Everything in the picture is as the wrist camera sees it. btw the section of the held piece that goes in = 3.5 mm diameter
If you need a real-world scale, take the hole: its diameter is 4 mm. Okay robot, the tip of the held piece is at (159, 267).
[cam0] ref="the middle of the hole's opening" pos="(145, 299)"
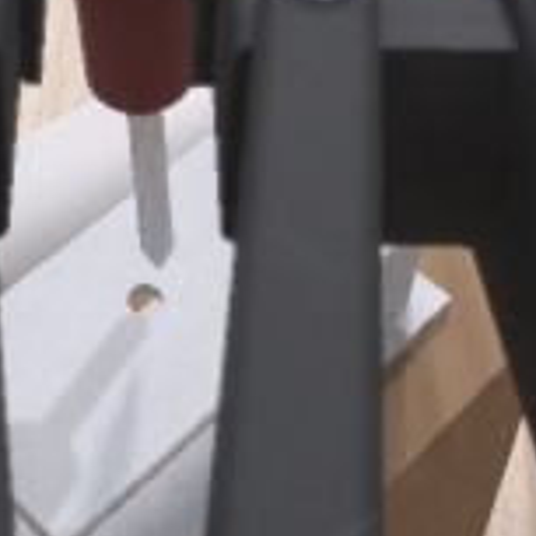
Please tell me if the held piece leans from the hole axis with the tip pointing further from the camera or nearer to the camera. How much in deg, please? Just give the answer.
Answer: further, 9°

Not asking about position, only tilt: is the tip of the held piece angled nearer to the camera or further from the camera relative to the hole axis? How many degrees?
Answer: further, 9°
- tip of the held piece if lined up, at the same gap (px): (147, 269)

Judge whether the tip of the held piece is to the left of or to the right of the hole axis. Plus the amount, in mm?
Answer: right, 1.2 mm

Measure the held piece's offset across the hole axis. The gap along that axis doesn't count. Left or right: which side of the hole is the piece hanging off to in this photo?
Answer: right
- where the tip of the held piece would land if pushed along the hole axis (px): (156, 297)

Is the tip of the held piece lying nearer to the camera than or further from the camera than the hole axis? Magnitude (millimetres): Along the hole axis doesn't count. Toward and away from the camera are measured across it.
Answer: further, 0.4 mm

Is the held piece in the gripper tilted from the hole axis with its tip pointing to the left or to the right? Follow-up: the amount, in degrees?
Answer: right, 4°
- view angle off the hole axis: 35°
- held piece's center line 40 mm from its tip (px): (139, 56)
